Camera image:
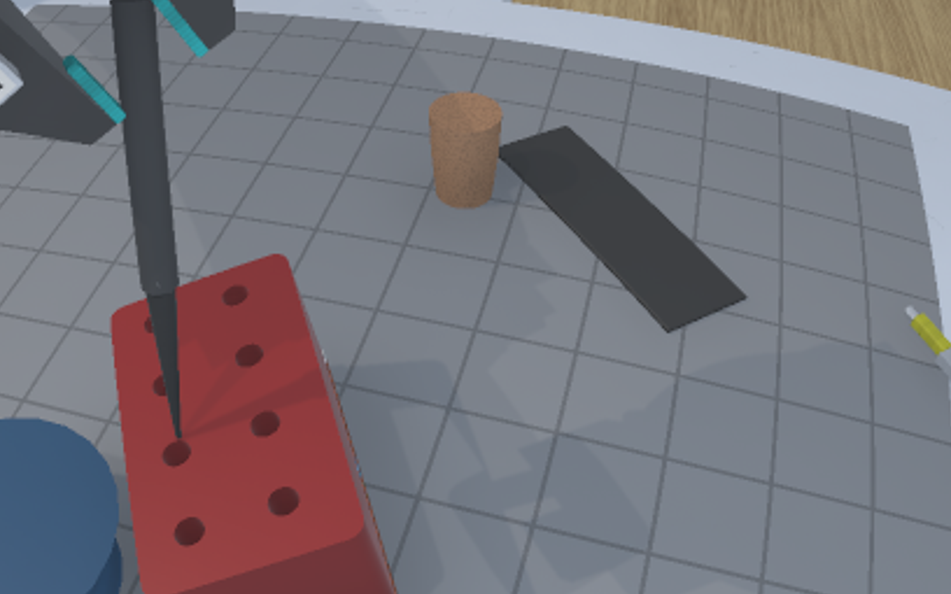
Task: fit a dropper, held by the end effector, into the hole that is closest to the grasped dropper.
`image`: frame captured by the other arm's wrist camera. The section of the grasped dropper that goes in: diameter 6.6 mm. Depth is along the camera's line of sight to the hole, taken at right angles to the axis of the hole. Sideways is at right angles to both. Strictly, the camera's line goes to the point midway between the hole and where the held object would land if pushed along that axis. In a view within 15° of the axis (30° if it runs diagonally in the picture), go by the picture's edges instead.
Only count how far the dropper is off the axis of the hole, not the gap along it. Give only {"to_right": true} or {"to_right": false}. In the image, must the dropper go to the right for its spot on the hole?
{"to_right": false}
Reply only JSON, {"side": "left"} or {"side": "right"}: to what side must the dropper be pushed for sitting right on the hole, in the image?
{"side": "left"}
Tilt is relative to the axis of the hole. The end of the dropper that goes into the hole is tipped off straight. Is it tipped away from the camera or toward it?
toward
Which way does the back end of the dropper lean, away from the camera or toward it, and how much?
Away from the camera, 9 degrees.
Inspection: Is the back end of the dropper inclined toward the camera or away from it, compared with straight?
The back end is inclined 9° away from the camera.
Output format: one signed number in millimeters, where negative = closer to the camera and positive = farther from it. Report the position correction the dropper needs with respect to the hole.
-3.4
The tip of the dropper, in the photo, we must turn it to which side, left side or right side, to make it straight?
right
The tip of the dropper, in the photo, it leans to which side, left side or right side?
left
